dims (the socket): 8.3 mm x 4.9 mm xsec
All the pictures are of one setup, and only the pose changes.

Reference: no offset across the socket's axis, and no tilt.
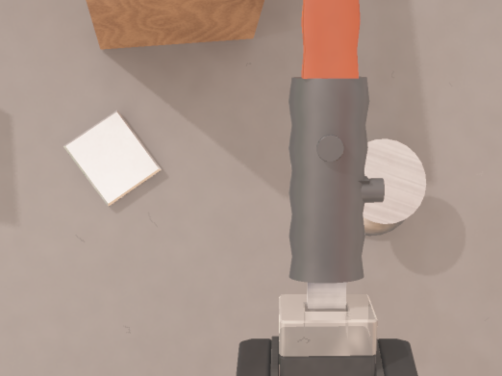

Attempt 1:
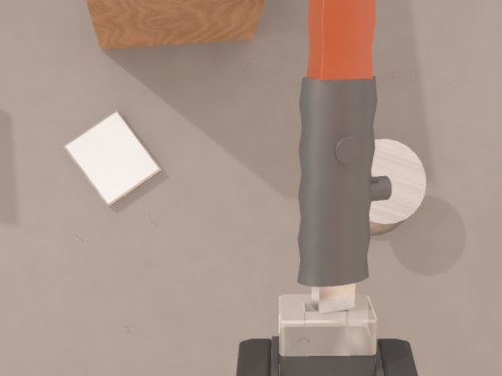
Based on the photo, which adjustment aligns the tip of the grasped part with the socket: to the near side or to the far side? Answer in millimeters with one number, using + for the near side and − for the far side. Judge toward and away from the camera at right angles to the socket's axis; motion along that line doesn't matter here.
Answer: -1.5
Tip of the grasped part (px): (332, 307)
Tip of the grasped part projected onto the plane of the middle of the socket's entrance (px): (332, 309)

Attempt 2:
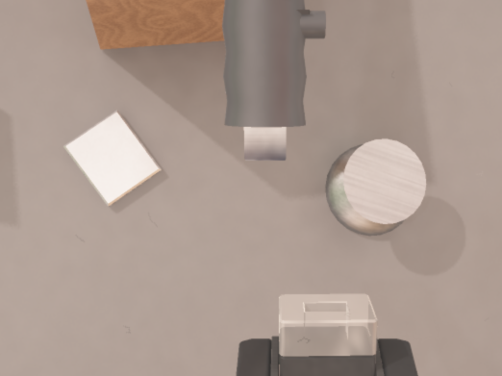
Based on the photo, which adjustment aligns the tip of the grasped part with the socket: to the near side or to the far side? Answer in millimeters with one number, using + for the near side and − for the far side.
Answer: -2.2
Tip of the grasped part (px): (265, 159)
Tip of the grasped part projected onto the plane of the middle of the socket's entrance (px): (267, 310)

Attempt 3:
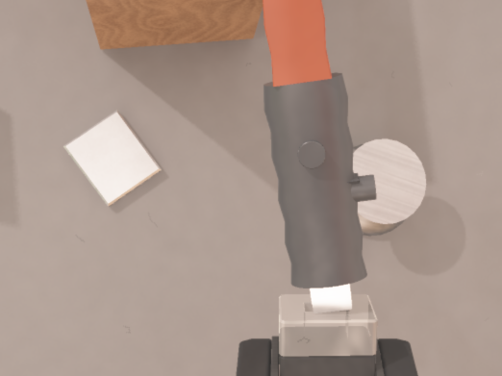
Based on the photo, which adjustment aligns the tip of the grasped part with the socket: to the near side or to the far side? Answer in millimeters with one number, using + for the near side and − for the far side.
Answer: -2.3
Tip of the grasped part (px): (332, 307)
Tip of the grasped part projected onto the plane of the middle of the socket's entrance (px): (332, 311)

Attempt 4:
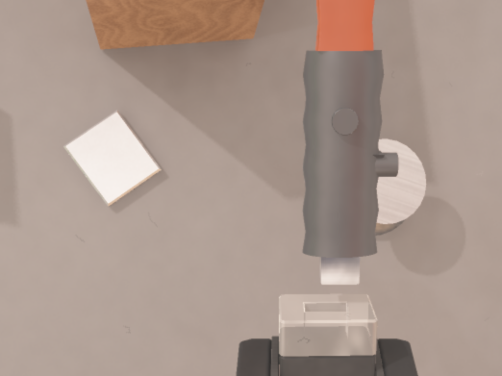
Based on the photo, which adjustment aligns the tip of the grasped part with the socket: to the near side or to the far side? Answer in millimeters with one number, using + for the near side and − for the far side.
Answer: +1.7
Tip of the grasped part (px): (339, 281)
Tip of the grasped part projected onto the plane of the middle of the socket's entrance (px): (338, 303)

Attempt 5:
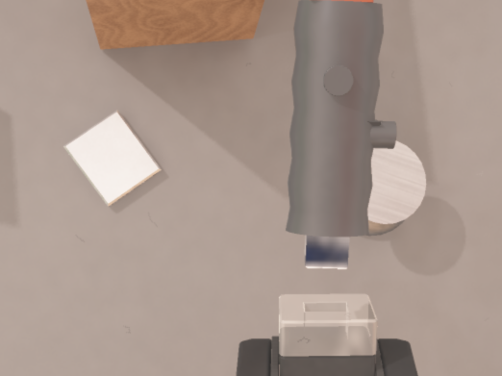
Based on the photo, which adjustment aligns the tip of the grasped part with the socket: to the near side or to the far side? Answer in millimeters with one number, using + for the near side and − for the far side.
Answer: -11.3
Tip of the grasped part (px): (325, 265)
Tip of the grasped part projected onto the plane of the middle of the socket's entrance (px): (324, 329)

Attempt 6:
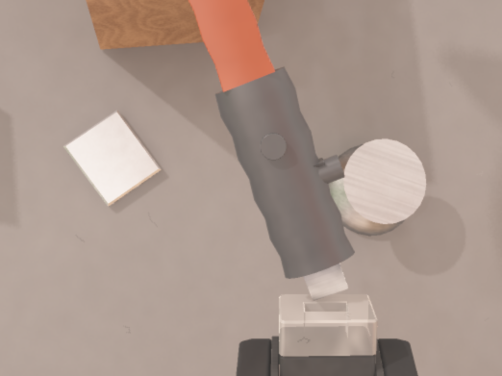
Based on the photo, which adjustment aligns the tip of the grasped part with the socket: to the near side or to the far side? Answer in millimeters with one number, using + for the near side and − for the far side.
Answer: +2.3
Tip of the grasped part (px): (330, 291)
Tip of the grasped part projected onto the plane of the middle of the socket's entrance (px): (329, 302)

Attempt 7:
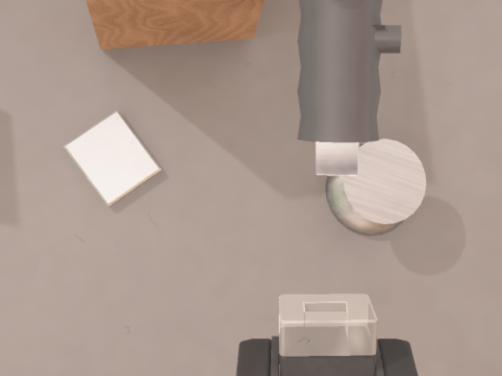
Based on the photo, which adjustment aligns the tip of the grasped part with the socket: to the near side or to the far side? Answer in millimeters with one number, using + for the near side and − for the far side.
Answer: -3.0
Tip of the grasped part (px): (337, 173)
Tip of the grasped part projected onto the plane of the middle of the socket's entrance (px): (334, 312)
